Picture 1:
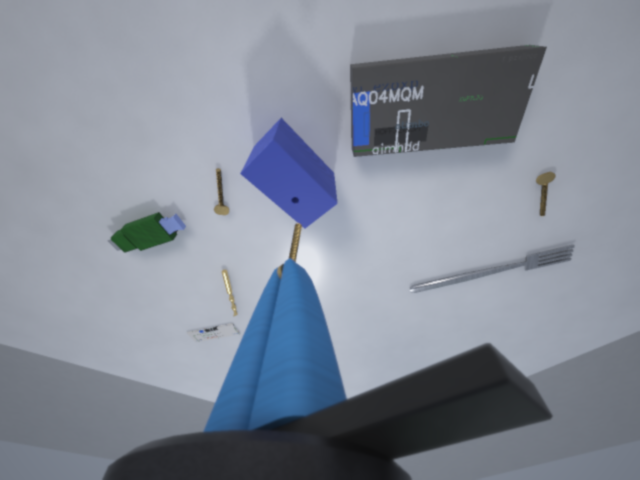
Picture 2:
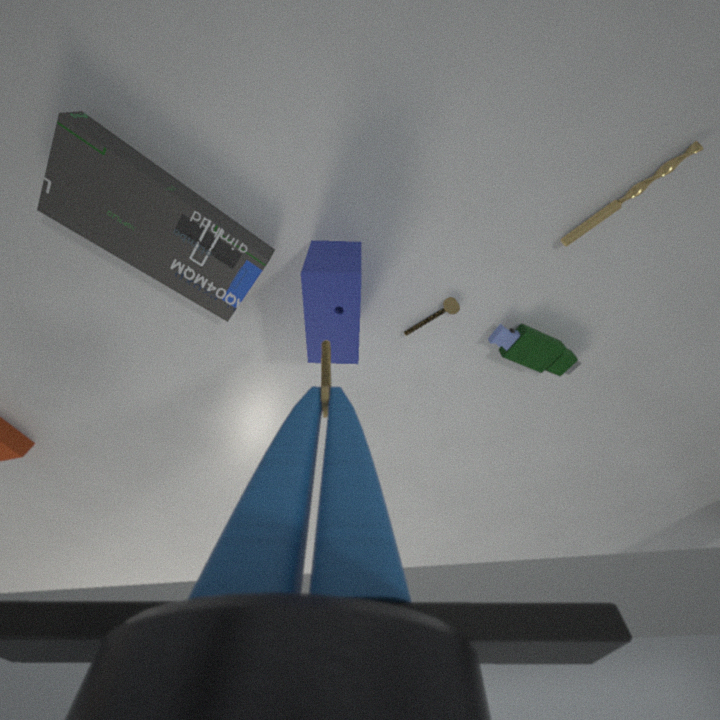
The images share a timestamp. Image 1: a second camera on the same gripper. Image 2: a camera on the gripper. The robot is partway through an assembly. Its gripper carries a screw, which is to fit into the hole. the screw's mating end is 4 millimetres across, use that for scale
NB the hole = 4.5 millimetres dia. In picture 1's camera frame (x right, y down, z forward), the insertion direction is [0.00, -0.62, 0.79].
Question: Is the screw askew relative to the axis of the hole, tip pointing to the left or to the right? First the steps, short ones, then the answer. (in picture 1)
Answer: Tip at (298, 225)
20 mm back along its center line: (293, 251)
If it were straight, that would be at (296, 250)
The difference has a component of 2.3 px to the left
At about 2.15 px/mm, that's 2.3 / 2.15 = 1.1 mm
Its back end leans asin(1.1 / 20) = 3° that way, so its tip points to the right
So: right

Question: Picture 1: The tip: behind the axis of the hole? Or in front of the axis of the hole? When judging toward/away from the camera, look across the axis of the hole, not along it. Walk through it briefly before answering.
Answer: Picture 1: tip at (298, 225), hole at (295, 200)
Picture 2: tip at (326, 343), hole at (339, 310)
Let g be the gap along the axis, d the offset away from picture 1's camera, and s the offset to the right in picture 1
s ≈ 3.3 mm
In picture 1 it looks 12.6 mm out along the axis: 0.51 g + 0.86 d - 0.02 s = 12.6
In picture 2 it looks 14.4 mm out along the axis: 0.5 g - 0.61 d - 0.61 s = 14.4
Solving: g = 29.5 mm, d = -2.7 mm
So: in front

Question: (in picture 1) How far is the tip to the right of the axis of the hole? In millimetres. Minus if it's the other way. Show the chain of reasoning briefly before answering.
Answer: Tip at (298, 225), hole at (295, 200)
Gap along the axis ≈ 29.4 mm
Pushed straight in, it lands at (300, 197)
Its miss has a component of 5.4 px to the right
Scale that way ≈ 1.66 px/mm
Offset = 5.4 / 1.66 = 3.3 mm
So: 3.3
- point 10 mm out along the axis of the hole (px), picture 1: (294, 209)
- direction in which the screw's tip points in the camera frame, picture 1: [0.06, -0.65, 0.75]
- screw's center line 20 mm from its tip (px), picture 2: (326, 374)
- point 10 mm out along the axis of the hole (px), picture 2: (338, 321)
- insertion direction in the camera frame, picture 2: [0.00, -0.62, 0.79]
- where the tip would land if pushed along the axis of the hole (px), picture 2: (330, 309)
